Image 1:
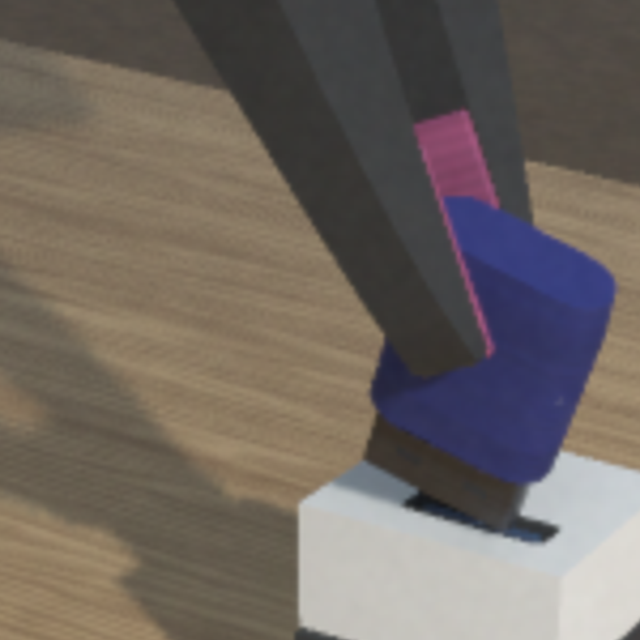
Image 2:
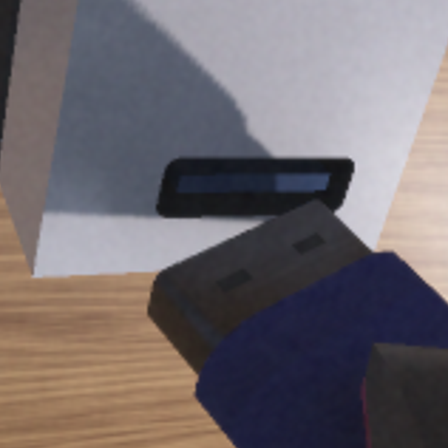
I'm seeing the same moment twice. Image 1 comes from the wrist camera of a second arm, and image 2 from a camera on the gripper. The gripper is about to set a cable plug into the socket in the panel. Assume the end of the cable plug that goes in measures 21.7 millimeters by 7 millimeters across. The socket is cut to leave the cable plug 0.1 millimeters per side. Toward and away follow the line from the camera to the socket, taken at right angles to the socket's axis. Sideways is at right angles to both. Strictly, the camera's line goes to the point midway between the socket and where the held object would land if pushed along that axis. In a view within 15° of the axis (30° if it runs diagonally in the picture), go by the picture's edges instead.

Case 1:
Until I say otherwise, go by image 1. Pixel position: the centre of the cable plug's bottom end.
(442, 483)
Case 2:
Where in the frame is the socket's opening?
(481, 517)
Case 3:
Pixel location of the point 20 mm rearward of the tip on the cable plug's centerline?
(483, 367)
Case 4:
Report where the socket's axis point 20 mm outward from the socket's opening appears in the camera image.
(487, 375)
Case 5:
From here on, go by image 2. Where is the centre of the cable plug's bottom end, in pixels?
(236, 254)
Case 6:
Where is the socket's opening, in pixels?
(258, 187)
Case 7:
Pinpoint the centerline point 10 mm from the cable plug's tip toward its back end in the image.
(300, 323)
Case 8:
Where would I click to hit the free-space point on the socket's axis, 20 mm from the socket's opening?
(346, 309)
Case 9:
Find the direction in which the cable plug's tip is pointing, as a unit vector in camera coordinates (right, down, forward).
[-0.61, -0.62, 0.50]
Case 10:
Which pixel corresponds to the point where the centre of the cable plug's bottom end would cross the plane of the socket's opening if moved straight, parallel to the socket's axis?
(216, 223)
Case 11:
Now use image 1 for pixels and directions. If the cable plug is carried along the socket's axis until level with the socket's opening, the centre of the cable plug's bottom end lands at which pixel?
(441, 521)
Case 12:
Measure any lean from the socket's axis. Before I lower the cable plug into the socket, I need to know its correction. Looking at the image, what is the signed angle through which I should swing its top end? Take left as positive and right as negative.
13.4°
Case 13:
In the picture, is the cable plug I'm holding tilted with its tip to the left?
Yes
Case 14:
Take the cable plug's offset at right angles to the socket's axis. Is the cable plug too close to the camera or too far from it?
Too close
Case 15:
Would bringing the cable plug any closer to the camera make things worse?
Yes
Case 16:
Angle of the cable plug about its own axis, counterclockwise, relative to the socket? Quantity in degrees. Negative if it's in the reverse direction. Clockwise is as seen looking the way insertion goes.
8.5
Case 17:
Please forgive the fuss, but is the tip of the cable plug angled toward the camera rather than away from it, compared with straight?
No
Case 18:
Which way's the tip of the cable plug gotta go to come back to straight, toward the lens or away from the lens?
Toward
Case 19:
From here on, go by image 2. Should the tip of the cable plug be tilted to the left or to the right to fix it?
The tip should be tilted to the right.
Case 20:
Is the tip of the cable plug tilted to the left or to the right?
The tip is tilted to the left.
